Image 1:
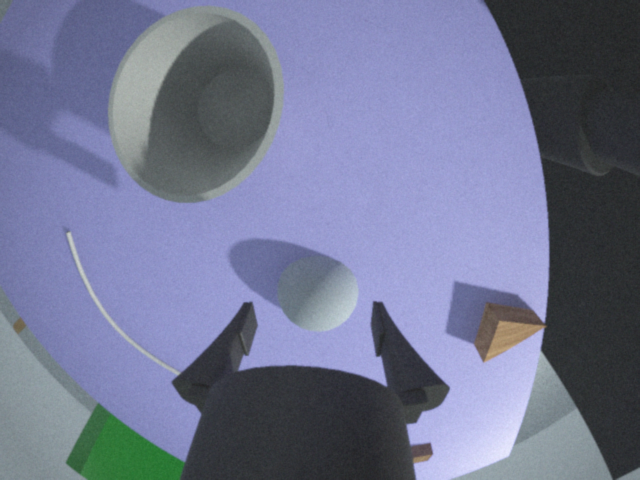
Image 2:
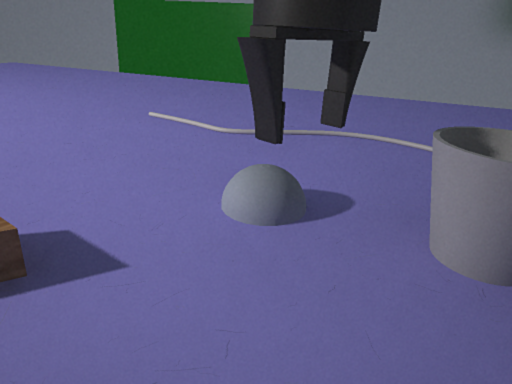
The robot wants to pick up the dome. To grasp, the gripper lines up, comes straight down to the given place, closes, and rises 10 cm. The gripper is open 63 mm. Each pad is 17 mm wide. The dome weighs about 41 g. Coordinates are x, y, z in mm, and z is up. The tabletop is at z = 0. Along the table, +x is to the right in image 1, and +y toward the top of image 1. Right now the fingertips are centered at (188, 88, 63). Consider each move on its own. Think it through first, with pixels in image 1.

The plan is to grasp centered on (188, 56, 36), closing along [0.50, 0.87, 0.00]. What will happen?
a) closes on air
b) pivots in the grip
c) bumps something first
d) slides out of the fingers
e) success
Open fingertips: (294, 348) and (339, 291)
Their height above the table: 36 mm
Way in: clear.
Between the pads: nothing. They close 4 mm short of it.
Answer: a

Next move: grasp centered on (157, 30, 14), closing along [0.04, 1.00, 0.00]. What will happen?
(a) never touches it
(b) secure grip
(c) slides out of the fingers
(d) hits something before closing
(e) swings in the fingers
Open fingertips: (280, 351) and (276, 296)
Their height above the table: 14 mm
Way in: a finger hits the dome at (286, 304).
Answer: d

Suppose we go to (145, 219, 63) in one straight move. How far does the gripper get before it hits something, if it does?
Path of the gripper's tip: (312, 314) to (206, 50)
Height above the table: 63 mm to 63 mm
After 61 mm, a finger hits the cup at (190, 201).
Answer: About 61 mm
